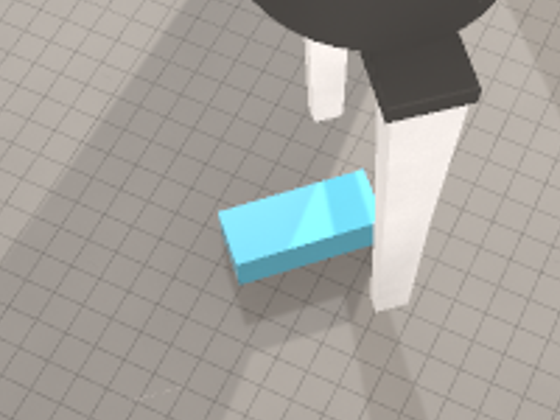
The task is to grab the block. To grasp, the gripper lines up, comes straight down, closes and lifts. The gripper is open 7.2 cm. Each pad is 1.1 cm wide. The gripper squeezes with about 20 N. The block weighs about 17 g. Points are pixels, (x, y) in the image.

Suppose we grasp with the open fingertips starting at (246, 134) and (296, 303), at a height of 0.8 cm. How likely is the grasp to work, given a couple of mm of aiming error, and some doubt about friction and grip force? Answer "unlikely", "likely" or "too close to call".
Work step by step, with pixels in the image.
Way in: clear.
The fingers overlap it by 0.8 cm from their tips.
Width at the pads: 2.2 cm
Once gripped, the pads press on it head-on.
Weight: about 17 g
Center of mass: (301, 227), 0.9 cm horizontally from the middle of where it's gripped
The pads can hold that.
Answer: likely
